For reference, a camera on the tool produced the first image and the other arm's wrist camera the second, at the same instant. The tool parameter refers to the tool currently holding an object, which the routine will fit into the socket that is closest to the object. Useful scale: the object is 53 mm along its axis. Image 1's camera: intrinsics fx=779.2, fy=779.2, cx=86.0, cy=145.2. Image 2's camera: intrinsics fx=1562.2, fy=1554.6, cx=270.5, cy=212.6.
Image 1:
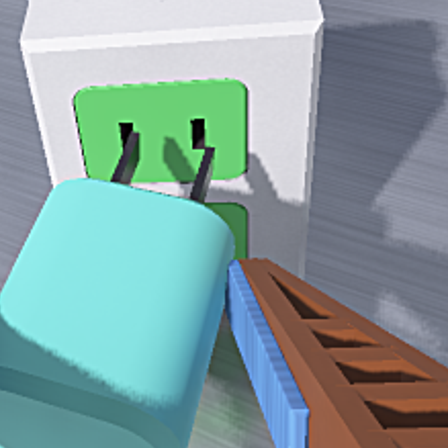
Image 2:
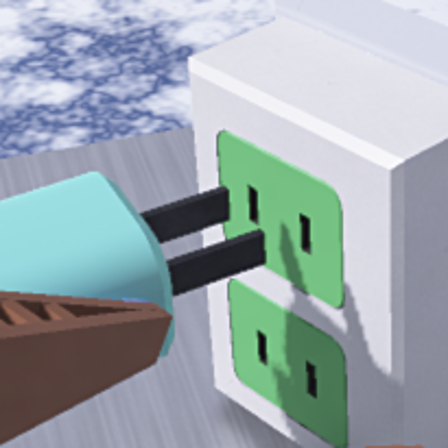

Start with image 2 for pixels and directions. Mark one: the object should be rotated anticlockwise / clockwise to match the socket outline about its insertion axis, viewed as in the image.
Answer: anticlockwise
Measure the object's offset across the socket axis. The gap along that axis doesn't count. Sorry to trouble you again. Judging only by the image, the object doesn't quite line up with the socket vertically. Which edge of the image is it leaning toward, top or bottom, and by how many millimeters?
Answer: Top, 1.8 mm
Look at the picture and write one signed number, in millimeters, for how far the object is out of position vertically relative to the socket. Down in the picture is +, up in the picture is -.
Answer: -1.8 mm
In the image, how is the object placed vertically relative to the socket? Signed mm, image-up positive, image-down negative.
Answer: +1.8 mm
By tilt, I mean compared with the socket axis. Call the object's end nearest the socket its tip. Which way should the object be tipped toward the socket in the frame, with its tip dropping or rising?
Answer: rising
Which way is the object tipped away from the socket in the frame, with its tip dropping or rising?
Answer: dropping
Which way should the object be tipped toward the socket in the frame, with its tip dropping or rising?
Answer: rising
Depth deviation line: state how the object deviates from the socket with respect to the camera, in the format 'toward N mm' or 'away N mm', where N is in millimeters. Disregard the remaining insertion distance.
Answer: toward 4.1 mm
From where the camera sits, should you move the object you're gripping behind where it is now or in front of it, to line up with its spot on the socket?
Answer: Behind
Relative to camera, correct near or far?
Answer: Far
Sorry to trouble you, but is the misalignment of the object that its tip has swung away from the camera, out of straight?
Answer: No
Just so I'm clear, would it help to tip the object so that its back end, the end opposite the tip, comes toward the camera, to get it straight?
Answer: Yes
